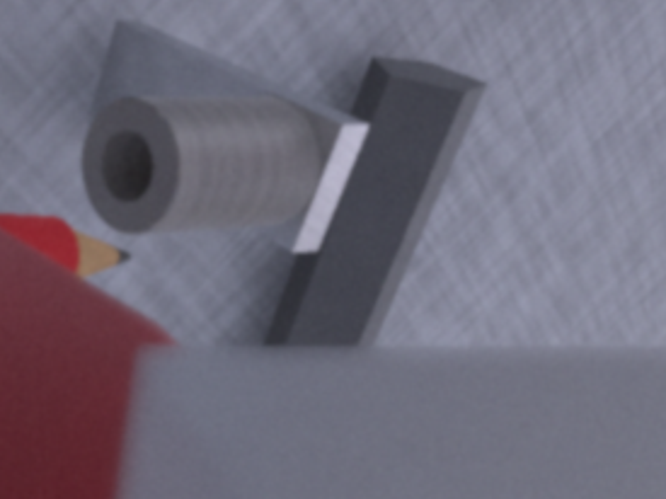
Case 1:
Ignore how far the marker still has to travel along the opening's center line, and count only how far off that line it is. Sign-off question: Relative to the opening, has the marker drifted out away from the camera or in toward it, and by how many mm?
In toward the camera, 15.3 mm

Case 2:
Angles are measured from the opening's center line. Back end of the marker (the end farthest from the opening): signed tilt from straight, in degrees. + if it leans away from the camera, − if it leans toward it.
-7°

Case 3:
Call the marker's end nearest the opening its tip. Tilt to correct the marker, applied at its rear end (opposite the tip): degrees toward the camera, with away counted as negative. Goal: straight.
-7°

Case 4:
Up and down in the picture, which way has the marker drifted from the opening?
Down

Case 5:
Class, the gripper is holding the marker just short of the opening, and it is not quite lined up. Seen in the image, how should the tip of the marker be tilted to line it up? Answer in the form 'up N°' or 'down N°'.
up 5°

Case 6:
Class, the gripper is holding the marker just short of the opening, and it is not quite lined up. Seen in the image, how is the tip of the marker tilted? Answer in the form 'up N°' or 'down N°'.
down 5°
